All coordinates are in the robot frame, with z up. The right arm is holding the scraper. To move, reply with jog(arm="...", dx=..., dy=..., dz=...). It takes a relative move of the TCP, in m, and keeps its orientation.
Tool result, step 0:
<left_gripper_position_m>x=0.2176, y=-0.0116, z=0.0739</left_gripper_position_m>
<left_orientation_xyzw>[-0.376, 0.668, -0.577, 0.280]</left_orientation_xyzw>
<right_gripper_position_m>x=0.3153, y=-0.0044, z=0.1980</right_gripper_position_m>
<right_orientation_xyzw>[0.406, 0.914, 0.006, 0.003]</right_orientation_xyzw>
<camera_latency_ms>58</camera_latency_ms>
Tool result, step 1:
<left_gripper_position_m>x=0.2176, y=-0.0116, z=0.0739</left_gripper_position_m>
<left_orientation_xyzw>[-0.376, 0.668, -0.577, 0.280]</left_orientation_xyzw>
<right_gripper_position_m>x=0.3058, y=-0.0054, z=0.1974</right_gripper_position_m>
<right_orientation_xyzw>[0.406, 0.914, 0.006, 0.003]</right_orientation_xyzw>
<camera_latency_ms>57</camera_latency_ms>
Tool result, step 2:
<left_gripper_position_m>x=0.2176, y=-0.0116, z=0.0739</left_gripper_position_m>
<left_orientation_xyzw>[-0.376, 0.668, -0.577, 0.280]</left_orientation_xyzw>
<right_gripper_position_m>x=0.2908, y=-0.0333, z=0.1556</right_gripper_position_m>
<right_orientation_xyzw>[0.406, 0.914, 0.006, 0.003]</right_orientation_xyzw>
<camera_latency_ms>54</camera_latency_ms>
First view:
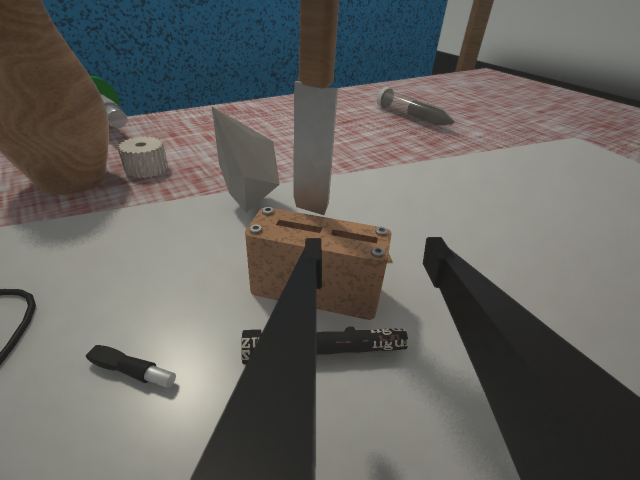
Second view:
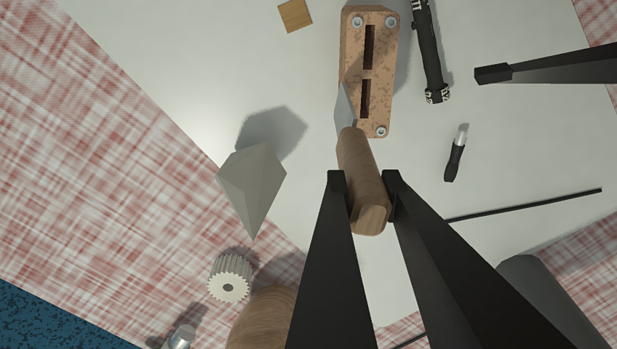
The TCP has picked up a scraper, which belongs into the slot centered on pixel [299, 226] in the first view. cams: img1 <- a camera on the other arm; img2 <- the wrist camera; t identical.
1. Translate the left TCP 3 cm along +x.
jog(arm="left", dx=0.0300, dy=0.0000, dz=0.0000)
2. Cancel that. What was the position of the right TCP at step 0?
x=0.3153, y=-0.0044, z=0.1980
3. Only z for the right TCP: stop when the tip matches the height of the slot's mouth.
jog(arm="right", dx=0.0000, dy=0.0000, dz=-0.0001)
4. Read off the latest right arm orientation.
[0.406, 0.914, 0.006, 0.003]
